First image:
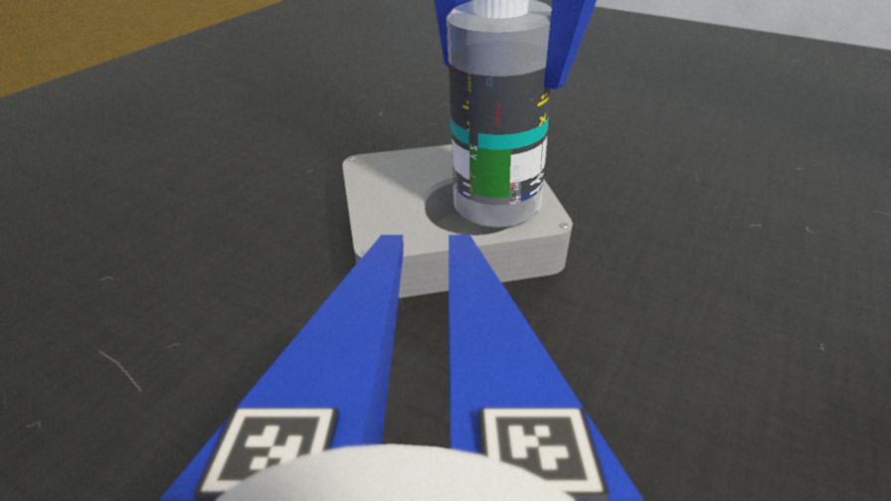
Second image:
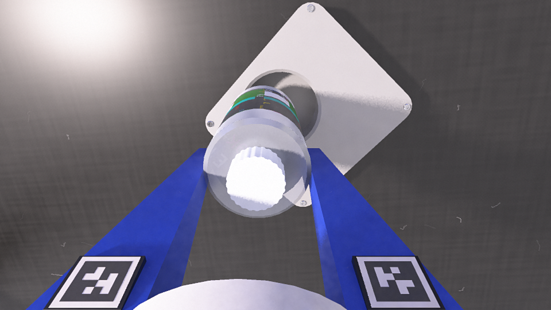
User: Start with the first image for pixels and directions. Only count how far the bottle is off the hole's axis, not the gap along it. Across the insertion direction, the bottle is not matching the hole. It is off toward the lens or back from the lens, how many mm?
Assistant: Toward the lens, 1.6 mm.

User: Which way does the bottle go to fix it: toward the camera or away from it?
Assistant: Away from the camera, 1.6 mm.

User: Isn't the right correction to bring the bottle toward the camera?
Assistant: No

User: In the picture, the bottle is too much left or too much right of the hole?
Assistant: Too much right

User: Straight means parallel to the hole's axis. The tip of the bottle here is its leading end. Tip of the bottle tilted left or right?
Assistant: Right
